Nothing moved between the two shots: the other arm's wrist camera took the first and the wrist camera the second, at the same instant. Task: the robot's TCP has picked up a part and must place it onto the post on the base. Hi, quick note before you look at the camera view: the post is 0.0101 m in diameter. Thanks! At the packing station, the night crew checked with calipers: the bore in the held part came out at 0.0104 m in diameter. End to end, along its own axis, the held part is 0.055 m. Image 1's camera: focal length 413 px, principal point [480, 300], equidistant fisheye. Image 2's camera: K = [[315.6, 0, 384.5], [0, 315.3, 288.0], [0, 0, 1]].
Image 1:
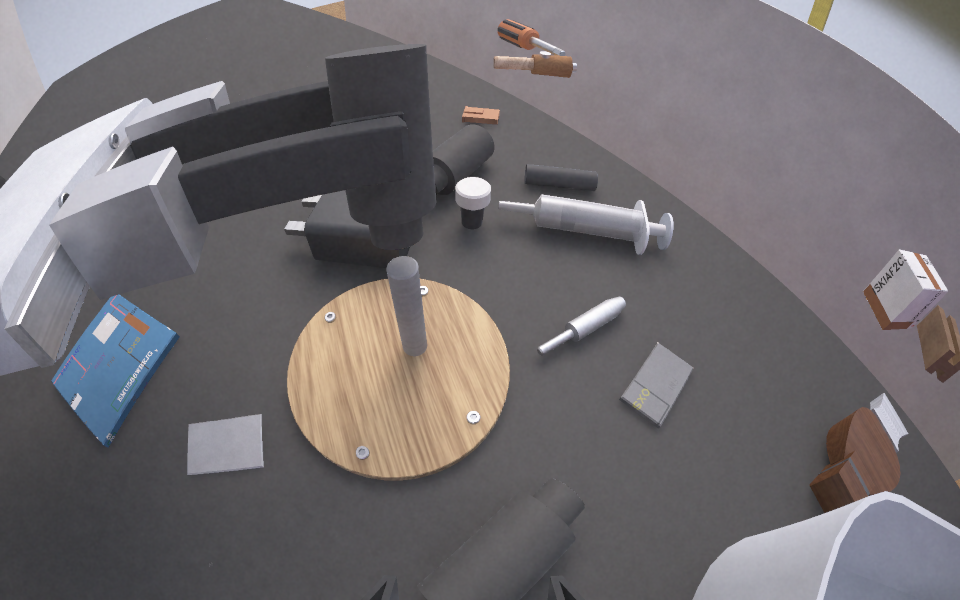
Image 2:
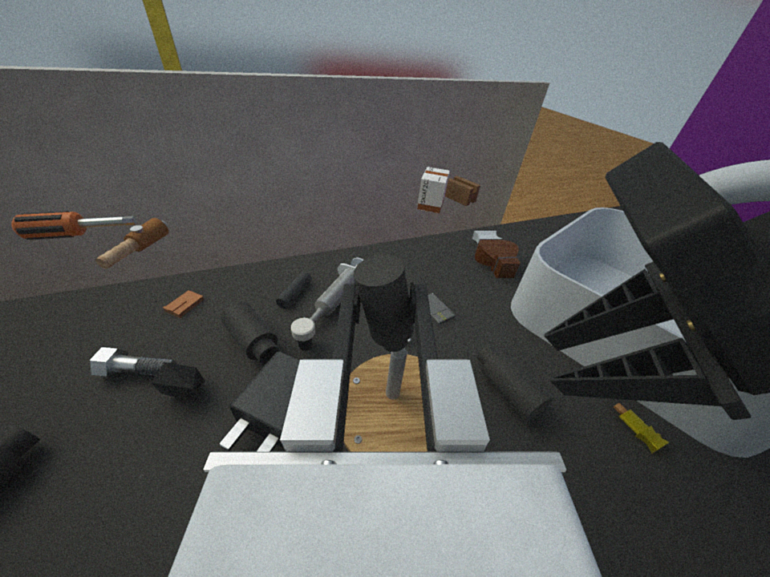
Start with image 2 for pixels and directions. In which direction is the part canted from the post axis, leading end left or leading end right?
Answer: right
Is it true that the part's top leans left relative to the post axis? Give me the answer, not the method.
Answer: yes
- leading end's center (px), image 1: [397, 236]
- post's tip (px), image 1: [402, 266]
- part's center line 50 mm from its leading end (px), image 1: [377, 68]
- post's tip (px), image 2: [399, 351]
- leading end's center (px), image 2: [394, 341]
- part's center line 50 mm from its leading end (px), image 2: [380, 277]
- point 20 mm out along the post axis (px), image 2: [402, 330]
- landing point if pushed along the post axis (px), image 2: [393, 351]
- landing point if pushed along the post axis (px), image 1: [400, 258]
